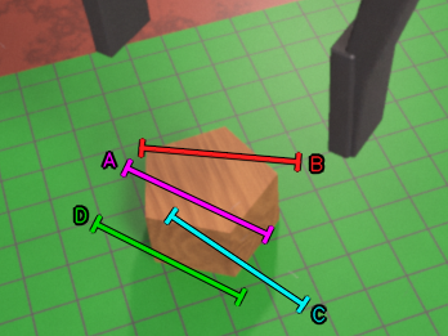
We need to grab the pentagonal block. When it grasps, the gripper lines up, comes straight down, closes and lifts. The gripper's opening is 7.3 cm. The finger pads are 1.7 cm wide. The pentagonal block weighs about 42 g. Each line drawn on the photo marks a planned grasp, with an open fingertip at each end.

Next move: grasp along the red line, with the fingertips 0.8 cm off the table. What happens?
It slips out as the fingers close.
